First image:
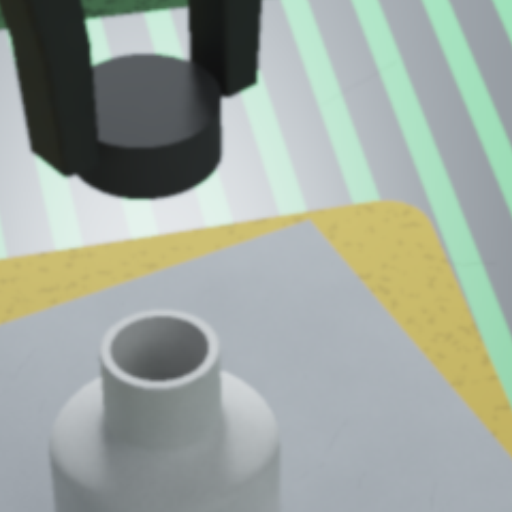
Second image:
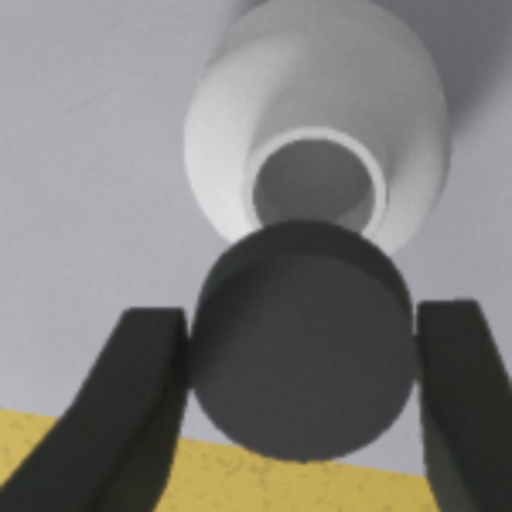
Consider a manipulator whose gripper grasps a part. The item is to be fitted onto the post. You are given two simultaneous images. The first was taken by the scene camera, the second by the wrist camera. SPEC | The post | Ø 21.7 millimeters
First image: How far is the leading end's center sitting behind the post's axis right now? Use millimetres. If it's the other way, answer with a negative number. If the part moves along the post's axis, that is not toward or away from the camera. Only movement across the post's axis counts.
1
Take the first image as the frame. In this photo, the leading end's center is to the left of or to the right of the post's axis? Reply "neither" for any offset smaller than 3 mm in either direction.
neither
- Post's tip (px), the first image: (159, 348)
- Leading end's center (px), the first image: (145, 153)
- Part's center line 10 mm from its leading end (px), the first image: (143, 105)
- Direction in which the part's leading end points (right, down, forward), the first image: [0.00, 0.71, 0.70]
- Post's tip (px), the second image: (314, 196)
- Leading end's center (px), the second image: (305, 321)
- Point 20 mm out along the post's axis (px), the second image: (310, 245)
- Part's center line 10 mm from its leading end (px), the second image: (302, 357)
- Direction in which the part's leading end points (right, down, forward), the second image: [-0.01, -0.39, 0.92]
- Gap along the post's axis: 43 mm
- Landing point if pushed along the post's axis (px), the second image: (314, 203)
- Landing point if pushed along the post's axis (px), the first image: (156, 345)
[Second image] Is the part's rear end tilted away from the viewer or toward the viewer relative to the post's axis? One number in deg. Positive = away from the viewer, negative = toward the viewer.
0
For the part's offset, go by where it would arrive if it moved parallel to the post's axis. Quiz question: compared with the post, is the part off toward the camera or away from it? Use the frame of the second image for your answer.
Away from it
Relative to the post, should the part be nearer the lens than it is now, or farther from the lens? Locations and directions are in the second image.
Nearer
